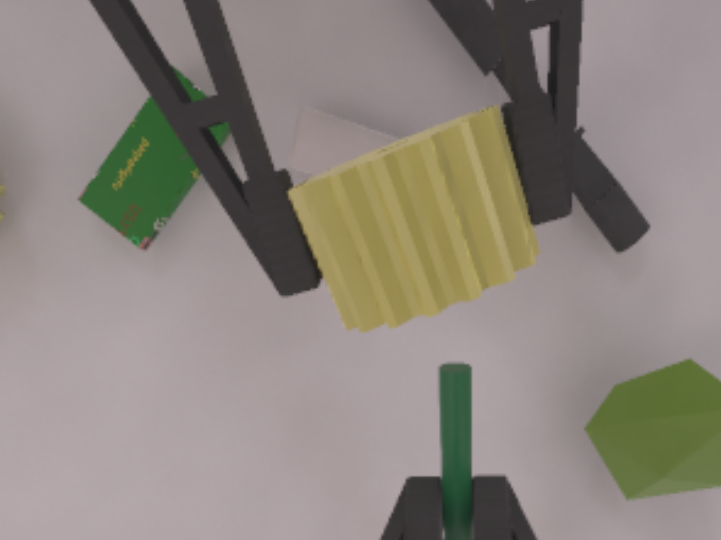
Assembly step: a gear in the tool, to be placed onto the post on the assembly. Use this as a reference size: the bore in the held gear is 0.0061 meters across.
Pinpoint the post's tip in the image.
(454, 367)
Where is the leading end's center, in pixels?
(440, 287)
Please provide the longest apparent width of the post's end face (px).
33 px
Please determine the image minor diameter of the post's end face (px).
10 px
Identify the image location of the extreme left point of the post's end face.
(438, 367)
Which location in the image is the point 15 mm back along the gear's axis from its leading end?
(409, 199)
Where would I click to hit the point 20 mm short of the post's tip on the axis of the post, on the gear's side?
(452, 247)
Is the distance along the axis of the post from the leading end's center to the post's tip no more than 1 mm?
no
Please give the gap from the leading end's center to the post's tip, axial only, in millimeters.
12.6 mm
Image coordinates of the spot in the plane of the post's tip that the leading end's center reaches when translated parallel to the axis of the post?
(442, 358)
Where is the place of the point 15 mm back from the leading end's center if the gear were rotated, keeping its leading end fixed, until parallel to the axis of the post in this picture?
(437, 194)
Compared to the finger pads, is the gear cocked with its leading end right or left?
right
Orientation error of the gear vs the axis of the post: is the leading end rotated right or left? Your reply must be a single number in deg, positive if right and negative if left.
19
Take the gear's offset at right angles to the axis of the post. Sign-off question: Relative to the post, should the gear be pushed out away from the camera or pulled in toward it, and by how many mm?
In toward the camera, 5.3 mm
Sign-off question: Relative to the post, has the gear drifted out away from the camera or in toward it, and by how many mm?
Out away from the camera, 5.3 mm
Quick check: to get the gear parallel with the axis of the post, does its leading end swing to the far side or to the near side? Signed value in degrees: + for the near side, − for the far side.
0
